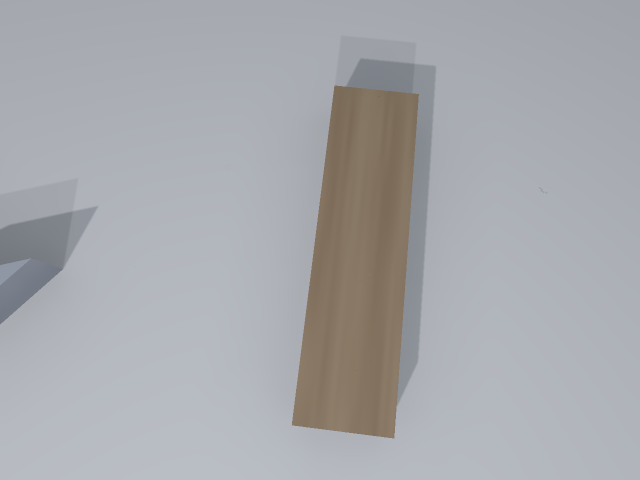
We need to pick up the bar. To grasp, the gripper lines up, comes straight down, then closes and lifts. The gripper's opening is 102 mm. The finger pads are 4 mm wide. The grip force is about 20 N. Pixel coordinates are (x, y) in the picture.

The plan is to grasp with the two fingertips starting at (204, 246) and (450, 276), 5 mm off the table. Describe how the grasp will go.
It's held firmly, and lifts cleanly.
